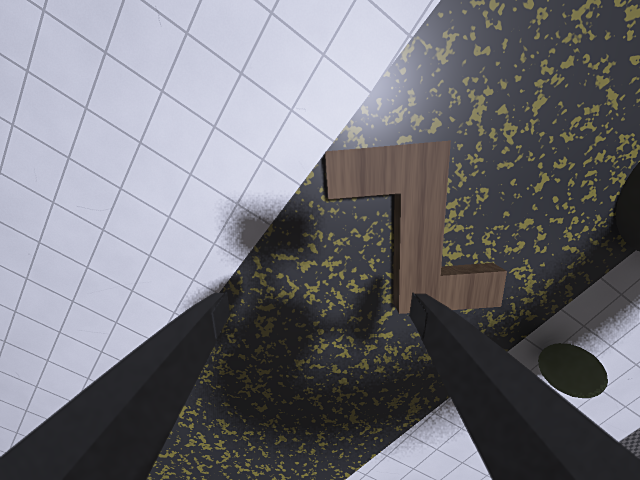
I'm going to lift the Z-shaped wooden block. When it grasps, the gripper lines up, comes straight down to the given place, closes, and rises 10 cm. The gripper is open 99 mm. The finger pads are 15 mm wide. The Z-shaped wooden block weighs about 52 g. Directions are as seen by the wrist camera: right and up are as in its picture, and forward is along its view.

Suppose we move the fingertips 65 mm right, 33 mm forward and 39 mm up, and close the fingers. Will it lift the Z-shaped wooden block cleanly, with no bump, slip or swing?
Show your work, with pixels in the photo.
Open fingertips: (342, 233) and (488, 233)
Their height above the table: 9 mm
Way in: clear.
The fingers overlap it by 6 mm from their tips.
Width at the pads: 29 mm
Once gripped, the pads press on it head-on.
Weight: about 52 g
Center of mass: (417, 233), 1 mm horizontally from the middle of where it's gripped
The pads can hold that.
Answer: Yes
